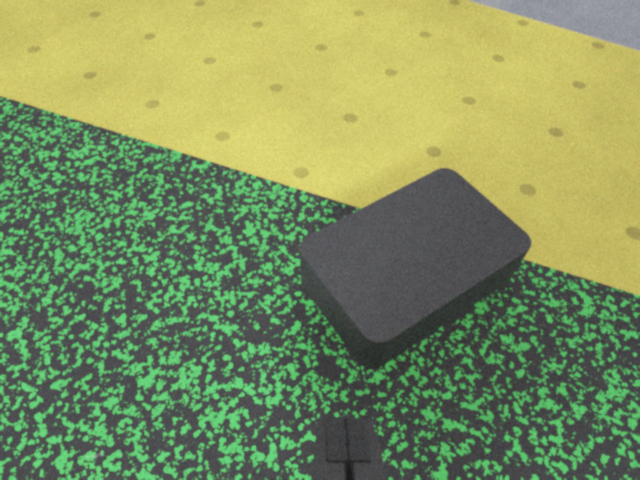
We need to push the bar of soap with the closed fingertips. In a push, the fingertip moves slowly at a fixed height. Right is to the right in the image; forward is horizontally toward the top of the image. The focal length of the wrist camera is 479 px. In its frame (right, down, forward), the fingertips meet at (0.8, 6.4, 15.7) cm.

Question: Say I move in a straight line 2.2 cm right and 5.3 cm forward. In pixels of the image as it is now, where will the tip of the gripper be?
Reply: (396, 295)

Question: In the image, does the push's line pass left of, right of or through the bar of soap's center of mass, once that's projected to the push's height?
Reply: Through it

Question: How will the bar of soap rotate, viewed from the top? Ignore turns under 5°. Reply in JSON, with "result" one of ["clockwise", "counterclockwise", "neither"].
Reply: {"result": "neither"}

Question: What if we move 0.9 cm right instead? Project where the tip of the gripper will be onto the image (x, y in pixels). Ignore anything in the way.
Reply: (372, 434)

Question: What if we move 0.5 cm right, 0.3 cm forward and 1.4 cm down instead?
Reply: (356, 437)
